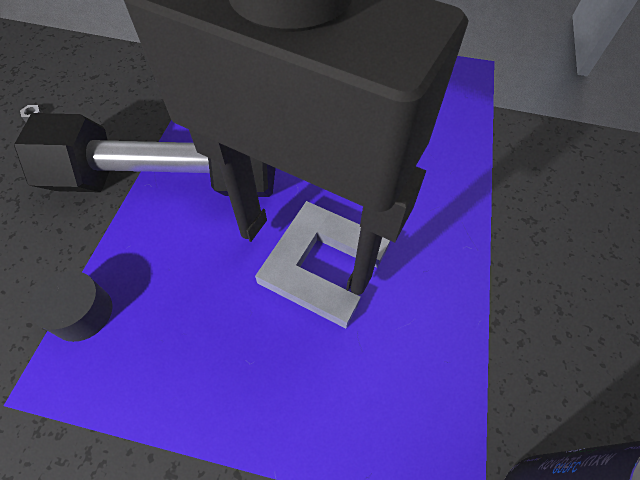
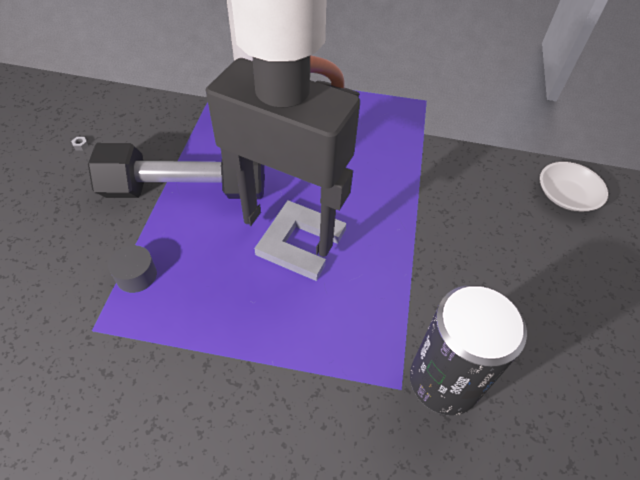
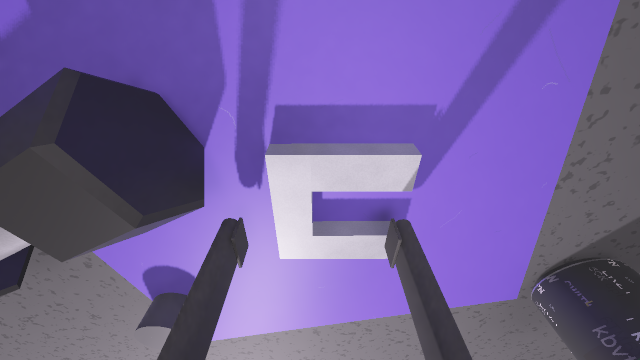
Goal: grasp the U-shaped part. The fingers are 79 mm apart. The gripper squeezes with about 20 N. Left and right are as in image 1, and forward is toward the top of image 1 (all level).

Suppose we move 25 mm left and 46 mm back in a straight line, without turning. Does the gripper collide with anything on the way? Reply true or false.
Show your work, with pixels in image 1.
Path of the gripper's tip: (304, 253) to (266, 312)
Height above the table: 18 mm to 18 mm
Nothing is in the way.
Answer: false
